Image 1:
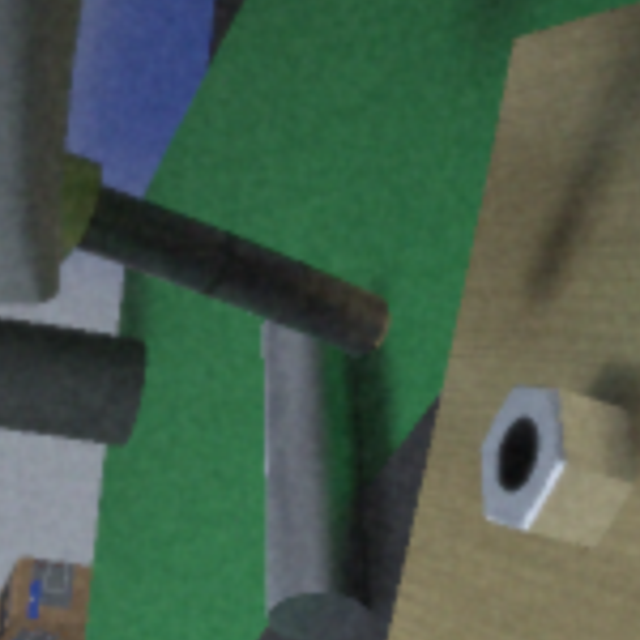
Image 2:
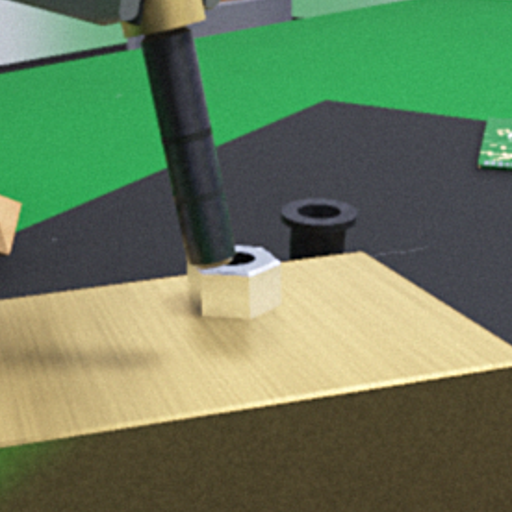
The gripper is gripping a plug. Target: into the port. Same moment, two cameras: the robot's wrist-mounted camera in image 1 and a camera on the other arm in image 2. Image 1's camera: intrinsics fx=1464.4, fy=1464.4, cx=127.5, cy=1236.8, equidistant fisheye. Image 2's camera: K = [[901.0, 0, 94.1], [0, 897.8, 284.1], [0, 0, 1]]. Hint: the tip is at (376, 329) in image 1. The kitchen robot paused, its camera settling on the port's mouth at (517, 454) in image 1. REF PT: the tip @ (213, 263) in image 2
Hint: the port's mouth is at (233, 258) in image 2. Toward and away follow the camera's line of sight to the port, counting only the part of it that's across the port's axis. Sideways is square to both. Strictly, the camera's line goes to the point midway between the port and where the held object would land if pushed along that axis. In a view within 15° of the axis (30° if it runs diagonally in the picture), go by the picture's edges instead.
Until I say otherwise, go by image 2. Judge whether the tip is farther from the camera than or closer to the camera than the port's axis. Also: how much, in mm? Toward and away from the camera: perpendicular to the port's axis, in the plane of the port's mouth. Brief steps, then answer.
Image 2: tip at (213, 263), port at (233, 258)
Image 1: tip at (376, 329), port at (517, 454)
Let g be the gap along the axis, d the offset away from image 2's camera, and s the offset to the right in image 2
s ≈ -2.8 mm
In image 2 it looks -0.6 mm out along the axis: 0.94 g + 0.33 d = -0.6
In image 1 it looks 15.2 mm out along the axis: 0.88 g - 0.46 d + 0.13 s = 15.2
Solving: g = 6.7 mm, d = -21.0 mm
Final answer: closer, 21.0 mm
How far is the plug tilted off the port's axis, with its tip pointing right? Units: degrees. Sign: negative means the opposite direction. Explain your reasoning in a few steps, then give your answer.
Tip at (213, 263)
30 mm back along its center line: (164, 28)
If it were straight, that would be at (207, 22)
The difference has a component of 43.3 px left
At about 8.52 px/mm, that's 43.3 / 8.52 = 5.1 mm
Its tail end leans asin(5.1 / 30) = 10° that way, so its tip points right
Final answer: 10
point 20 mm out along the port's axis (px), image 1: (296, 400)
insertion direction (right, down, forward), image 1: [0.95, 0.01, 0.30]
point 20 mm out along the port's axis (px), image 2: (230, 128)
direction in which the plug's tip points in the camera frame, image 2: [0.23, 0.93, 0.29]
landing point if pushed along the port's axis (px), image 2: (214, 311)
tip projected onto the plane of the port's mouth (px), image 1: (440, 347)
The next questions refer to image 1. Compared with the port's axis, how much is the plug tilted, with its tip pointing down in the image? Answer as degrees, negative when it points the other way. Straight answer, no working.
9
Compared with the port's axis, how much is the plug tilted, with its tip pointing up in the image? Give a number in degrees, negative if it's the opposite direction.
-9
